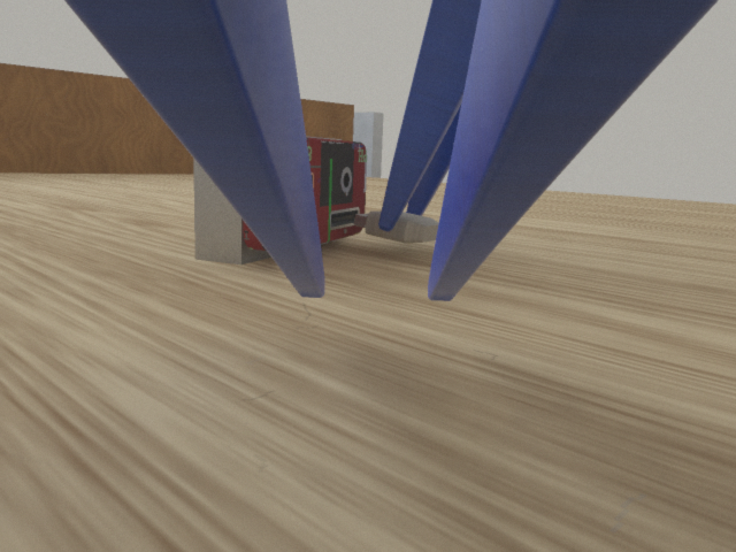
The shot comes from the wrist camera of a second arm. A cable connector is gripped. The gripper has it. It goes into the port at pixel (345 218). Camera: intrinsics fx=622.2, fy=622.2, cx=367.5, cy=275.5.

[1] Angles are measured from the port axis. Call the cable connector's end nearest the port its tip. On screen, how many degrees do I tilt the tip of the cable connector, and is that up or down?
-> 7°, down
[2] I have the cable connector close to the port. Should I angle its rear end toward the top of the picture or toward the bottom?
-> Top
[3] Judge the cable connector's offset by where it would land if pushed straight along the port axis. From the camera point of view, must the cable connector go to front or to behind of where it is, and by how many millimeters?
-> To front, 9.0 mm
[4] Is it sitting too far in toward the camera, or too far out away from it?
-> Too far out away from it
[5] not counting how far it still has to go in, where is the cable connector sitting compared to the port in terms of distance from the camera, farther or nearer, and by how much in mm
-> farther, 9.0 mm
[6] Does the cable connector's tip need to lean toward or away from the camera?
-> It needs to lean toward the camera.
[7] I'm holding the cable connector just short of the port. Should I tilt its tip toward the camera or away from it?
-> Toward the camera.
